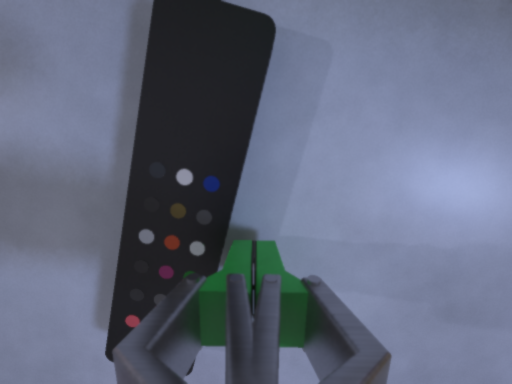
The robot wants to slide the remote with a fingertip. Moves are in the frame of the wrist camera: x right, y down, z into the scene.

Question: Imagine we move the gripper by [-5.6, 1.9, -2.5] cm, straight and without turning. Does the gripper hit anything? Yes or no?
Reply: Yes

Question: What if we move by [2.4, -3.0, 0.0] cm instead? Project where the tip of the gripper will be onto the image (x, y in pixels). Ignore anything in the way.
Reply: [301, 202]

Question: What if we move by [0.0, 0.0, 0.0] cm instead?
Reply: [253, 260]
